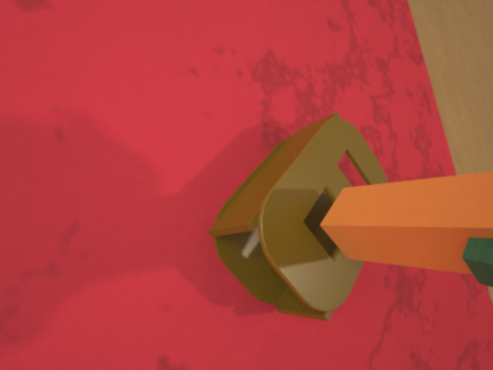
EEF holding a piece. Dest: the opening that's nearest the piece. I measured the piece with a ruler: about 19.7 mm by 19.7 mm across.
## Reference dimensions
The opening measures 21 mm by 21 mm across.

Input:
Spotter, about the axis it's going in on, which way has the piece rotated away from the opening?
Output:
Counterclockwise
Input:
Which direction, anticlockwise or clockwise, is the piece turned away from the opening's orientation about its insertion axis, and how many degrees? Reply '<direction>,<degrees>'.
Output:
anticlockwise,4.6
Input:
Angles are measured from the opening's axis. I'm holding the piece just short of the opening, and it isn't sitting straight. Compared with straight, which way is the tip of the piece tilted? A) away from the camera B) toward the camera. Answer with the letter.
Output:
A
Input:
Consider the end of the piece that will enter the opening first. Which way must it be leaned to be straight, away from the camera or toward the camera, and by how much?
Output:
Toward the camera, 4.8°
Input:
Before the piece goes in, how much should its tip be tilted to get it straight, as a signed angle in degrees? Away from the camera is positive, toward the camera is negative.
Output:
-4.8°
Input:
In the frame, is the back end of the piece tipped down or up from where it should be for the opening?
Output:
down
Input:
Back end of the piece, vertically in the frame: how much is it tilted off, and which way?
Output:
6.0°, down
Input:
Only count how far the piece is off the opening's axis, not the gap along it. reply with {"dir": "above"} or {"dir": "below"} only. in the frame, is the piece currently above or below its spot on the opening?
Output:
{"dir": "below"}
